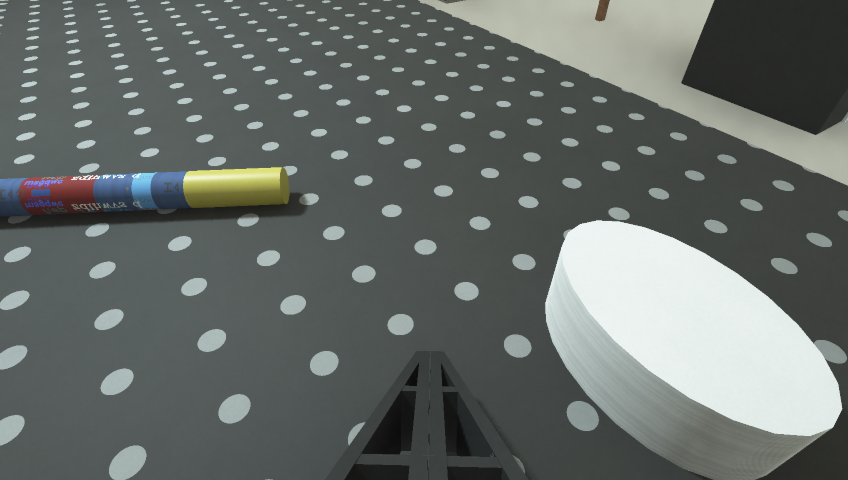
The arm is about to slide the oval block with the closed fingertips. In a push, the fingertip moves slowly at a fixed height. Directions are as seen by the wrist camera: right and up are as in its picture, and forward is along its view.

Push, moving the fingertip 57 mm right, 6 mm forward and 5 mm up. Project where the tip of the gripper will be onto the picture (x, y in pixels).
(621, 346)

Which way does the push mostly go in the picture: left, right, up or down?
right

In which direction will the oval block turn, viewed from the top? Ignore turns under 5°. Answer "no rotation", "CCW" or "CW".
no rotation
